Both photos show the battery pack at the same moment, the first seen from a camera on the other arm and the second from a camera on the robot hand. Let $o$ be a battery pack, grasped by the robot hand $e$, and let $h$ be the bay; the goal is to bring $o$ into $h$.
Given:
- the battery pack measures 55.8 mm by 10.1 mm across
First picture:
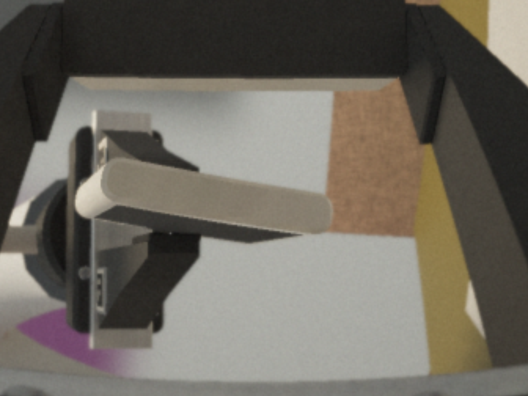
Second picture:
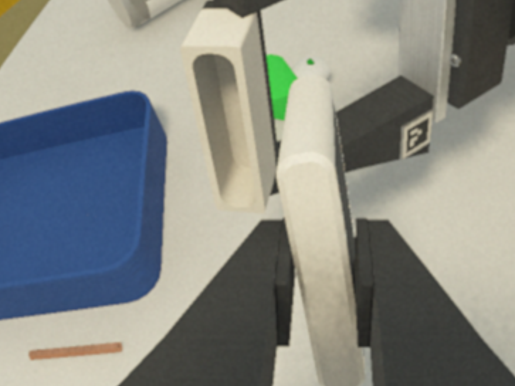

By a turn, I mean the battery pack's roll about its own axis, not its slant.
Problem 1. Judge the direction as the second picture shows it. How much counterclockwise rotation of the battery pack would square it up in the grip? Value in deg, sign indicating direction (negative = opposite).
-8.6
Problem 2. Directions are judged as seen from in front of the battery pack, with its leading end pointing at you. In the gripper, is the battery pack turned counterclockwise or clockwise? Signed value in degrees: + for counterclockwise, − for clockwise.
-8.6
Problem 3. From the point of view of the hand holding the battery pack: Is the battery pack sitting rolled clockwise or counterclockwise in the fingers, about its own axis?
Counterclockwise
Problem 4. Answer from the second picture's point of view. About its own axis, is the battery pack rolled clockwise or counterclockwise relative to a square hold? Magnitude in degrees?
Counterclockwise, 8.6°
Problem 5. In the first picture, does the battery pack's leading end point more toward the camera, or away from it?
Toward
